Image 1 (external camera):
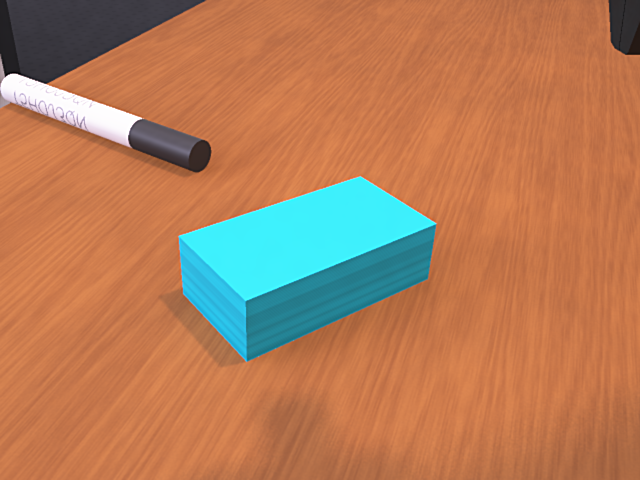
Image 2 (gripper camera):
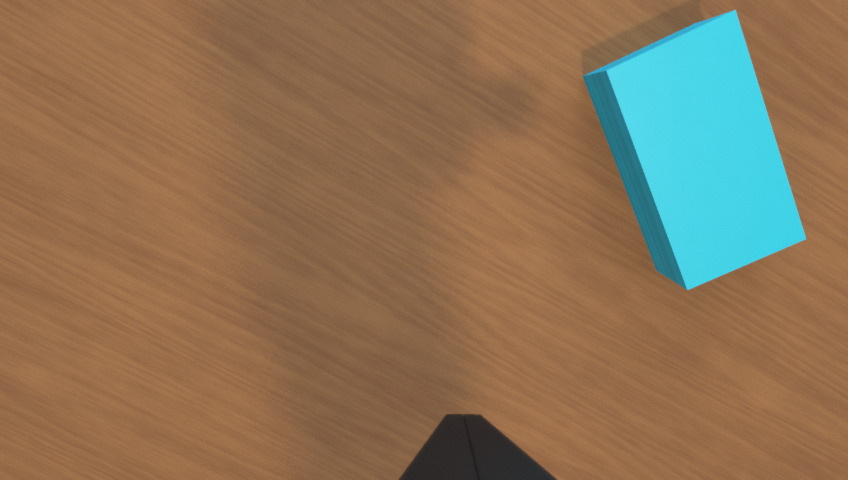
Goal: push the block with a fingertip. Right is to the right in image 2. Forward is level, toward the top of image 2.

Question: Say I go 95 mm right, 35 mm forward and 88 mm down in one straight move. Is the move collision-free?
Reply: Yes.
